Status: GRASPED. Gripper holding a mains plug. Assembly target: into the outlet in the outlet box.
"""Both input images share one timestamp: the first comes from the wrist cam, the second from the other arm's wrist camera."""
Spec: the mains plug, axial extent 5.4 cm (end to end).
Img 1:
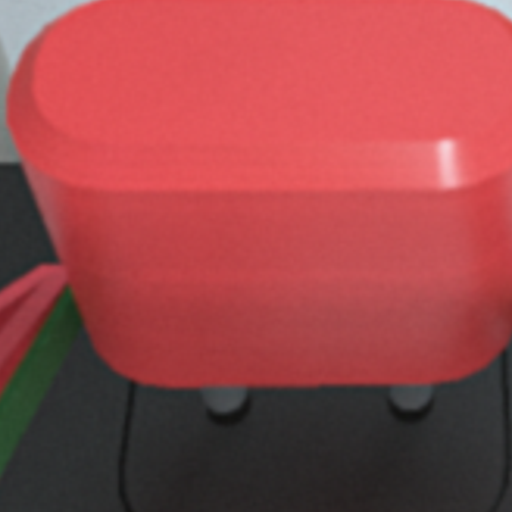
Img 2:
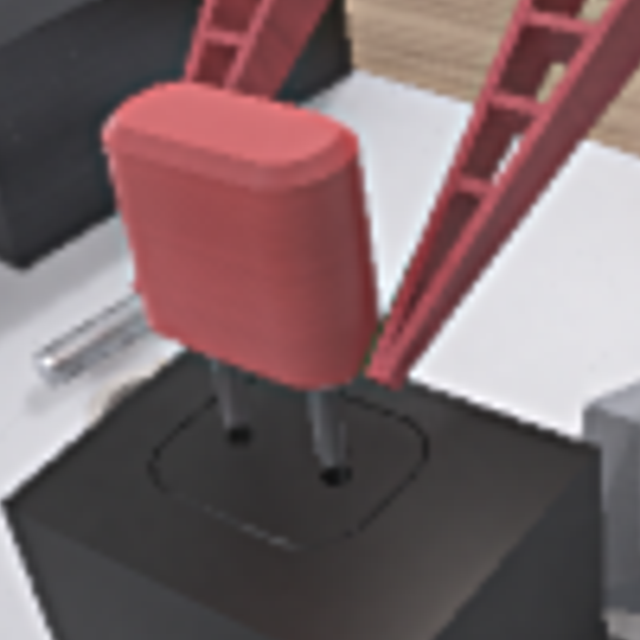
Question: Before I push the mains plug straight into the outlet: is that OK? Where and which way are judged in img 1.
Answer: Yes. It's lined up and straight, so guide it straight in.
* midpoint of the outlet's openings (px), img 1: [319, 403]
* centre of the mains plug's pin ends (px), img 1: [318, 393]
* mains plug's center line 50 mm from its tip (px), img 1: [284, 100]
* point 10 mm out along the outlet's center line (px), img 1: [314, 360]
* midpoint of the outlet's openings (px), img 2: [287, 455]
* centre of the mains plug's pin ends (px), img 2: [285, 439]
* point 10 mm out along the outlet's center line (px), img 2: [277, 403]
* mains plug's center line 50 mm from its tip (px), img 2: [229, 148]
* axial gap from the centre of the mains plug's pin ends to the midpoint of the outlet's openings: 3.0 mm
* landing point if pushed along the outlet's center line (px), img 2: [288, 454]
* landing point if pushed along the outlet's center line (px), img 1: [320, 405]
